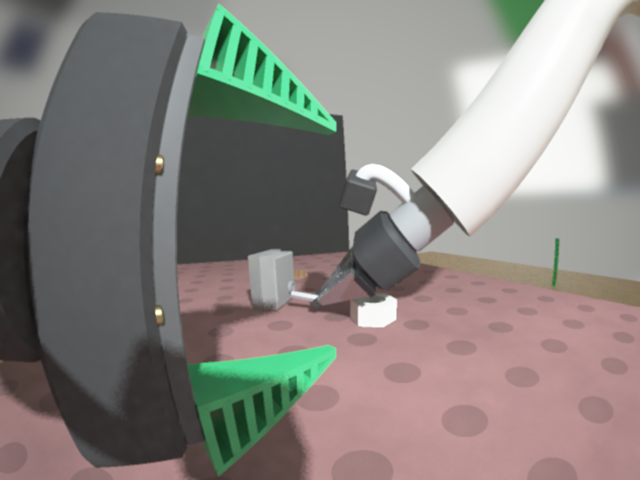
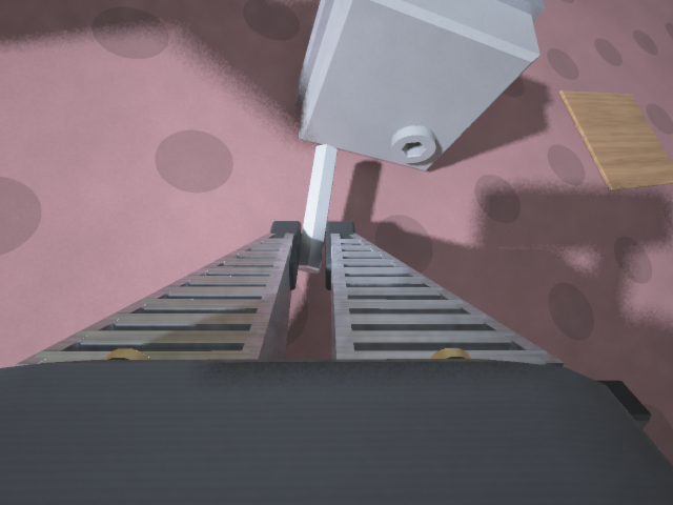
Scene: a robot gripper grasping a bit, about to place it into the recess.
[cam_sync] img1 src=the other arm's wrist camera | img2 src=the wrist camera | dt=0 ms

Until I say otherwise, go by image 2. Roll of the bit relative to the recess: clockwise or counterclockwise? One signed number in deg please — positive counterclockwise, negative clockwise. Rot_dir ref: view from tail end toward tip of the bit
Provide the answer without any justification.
16
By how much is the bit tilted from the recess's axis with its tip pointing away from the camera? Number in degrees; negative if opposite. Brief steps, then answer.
Tip at [326, 149]
30 mm back along its center line: [313, 238]
If it were straight, that would be at [320, 235]
The difference has a component of 4.3 px away from the camera
At about 1.49 px/mm, that's 4.3 / 1.49 = 2.9 mm
Its tail end leans asin(2.9 / 30) = 6° that way, so its tip points toward the camera
Final answer: -6
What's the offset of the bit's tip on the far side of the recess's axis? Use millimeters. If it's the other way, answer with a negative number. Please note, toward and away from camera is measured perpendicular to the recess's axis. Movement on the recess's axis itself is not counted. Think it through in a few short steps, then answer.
Image 2: tip at [326, 149], recess at [413, 149]
Image 1: tip at [291, 294], recess at [293, 287]
Let g be the gap along the axis, d the offset away from image 2's camera, and s the offset to the right in image 2
s ≈ -29.0 mm
In image 2 it looks -2.6 mm out along the axis: 0.79 g + 0.61 d + 0.08 s = -2.6
In image 1 it looks 7.4 mm across the axis (down is positive): 0.78 d - 0.62 s = 7.4
Solving: g = 10.1 mm, d = -13.6 mm
Final answer: -13.6
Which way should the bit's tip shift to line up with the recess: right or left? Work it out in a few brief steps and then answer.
Tip at [326, 149], recess at [413, 149]
Gap along the axis ≈ 10.2 mm
Pushed straight in, it lands at [328, 124]
Its miss has a component of 84.7 px left
Scale that way ≈ 2.92 px/mm
Offset = 84.7 / 2.92 = 29.0 mm
Final answer: right
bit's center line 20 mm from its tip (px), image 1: [309, 297]
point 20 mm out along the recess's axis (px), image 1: [309, 287]
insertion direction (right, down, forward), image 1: [-0.97, 0.02, 0.25]
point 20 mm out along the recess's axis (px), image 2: [414, 198]
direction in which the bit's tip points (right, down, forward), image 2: [0.13, -0.96, 0.27]
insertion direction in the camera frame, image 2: [0.05, -0.93, 0.37]
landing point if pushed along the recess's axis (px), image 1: [283, 293]
